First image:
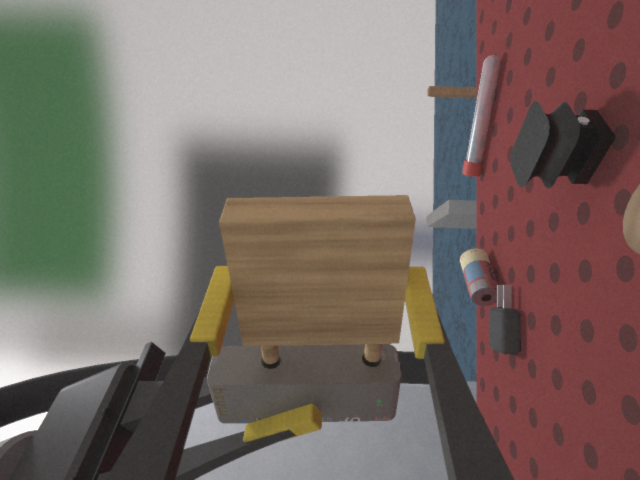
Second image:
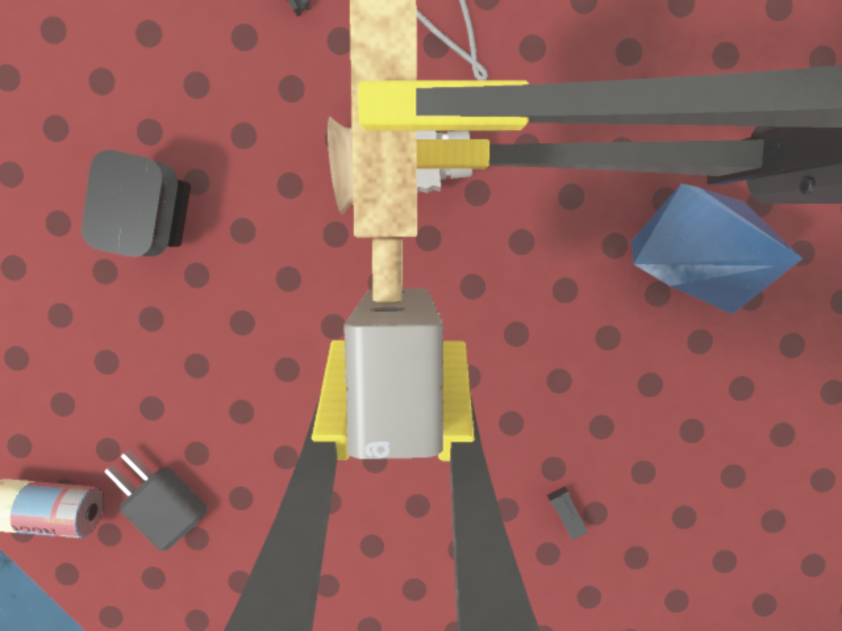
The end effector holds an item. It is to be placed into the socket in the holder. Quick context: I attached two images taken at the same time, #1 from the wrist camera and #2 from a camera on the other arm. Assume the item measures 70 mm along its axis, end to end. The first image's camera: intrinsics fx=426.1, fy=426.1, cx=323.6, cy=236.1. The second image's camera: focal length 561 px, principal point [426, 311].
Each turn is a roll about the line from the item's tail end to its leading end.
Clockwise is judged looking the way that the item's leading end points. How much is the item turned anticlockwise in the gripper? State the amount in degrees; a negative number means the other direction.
+2

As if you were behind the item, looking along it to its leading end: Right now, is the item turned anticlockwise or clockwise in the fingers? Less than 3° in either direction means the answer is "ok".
ok

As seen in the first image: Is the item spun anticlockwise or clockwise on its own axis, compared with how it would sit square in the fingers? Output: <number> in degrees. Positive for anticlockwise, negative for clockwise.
+2
